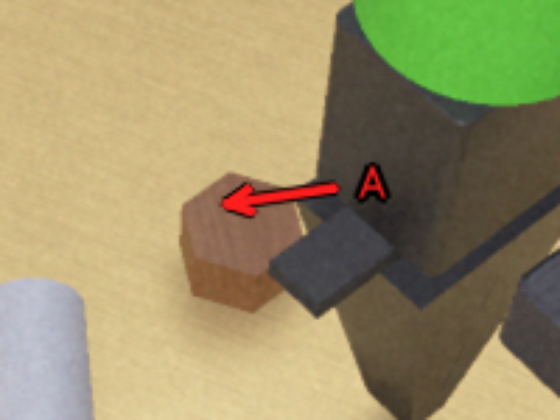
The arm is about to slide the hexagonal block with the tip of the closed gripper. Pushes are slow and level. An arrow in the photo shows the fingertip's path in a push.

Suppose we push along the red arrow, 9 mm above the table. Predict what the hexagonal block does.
It slides, and turns counterclockwise by about 40° (seen from above).
